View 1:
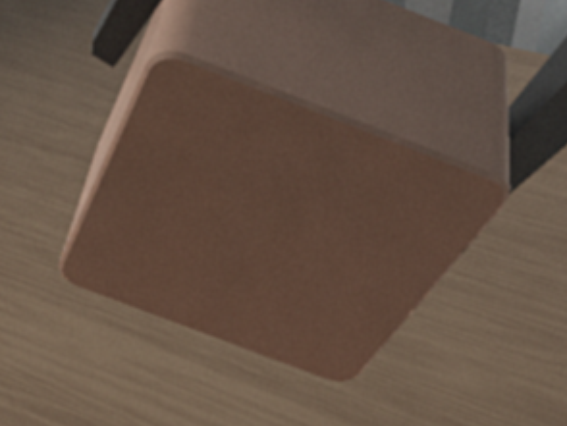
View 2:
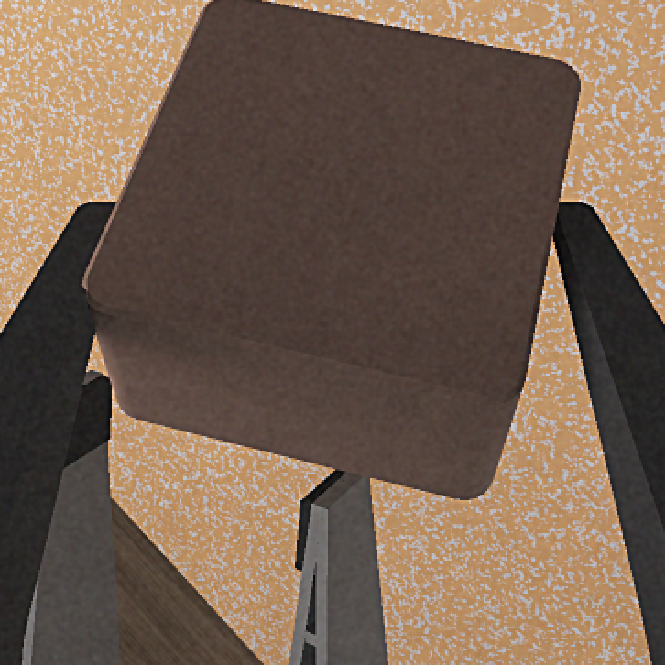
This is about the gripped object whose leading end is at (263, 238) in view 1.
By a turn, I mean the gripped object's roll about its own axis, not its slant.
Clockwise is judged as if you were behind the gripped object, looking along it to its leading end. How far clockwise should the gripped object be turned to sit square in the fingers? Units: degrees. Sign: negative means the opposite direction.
-15
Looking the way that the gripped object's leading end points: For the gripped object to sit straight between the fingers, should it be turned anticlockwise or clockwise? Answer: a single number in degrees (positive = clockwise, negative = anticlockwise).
-15
